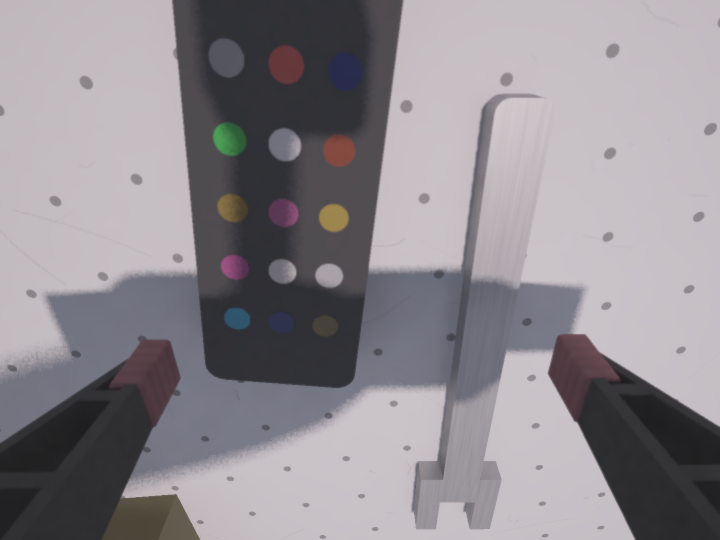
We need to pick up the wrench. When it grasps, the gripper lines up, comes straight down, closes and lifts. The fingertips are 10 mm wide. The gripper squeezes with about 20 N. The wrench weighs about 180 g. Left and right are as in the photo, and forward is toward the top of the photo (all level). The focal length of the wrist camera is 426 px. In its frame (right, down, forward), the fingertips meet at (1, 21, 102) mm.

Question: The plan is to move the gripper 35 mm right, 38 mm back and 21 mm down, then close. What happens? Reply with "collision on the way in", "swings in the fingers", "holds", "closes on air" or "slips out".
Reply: closes on air

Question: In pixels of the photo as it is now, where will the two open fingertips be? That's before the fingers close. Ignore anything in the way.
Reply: (332, 407) and (608, 404)
